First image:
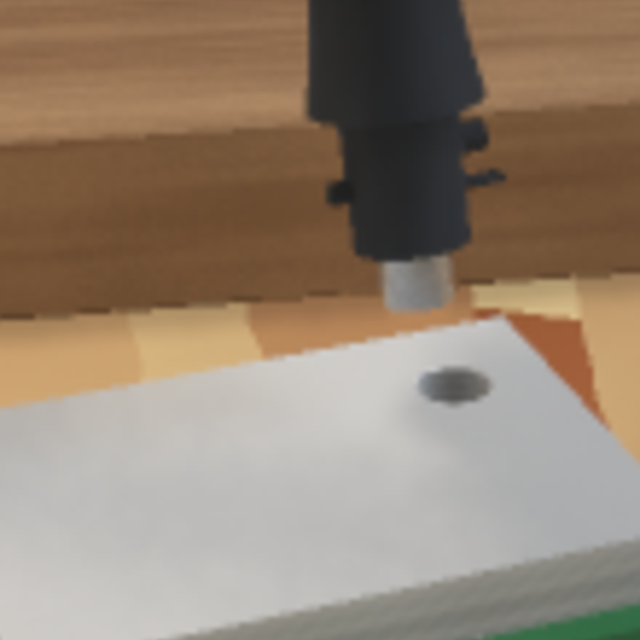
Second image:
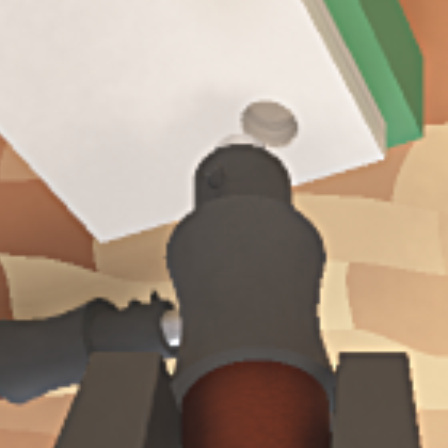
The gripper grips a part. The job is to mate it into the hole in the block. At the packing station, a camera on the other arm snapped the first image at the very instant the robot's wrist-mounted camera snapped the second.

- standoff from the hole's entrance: 8.7 mm
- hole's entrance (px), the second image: [269, 125]
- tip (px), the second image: [240, 156]
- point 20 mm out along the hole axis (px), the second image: [250, 255]
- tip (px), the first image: [419, 301]
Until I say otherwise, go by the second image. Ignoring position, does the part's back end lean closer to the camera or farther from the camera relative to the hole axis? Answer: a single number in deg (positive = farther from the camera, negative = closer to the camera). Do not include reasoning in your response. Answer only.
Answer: -8
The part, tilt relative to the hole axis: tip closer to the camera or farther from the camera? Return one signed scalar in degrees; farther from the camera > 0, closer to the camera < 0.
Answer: 8
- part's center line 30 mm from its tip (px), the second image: [253, 360]
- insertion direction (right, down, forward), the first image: [-0.01, 0.81, 0.58]
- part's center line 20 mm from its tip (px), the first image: [391, 62]
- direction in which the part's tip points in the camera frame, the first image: [0.10, 0.89, 0.44]
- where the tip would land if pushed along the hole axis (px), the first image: [420, 394]
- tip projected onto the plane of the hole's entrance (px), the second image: [249, 103]
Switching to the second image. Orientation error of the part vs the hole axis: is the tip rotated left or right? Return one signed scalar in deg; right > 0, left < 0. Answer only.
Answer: -7
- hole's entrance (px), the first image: [454, 384]
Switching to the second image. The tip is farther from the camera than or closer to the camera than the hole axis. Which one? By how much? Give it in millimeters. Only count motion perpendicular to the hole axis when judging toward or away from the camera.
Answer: closer, 2.4 mm
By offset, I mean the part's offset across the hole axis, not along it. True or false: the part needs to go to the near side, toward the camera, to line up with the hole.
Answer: False
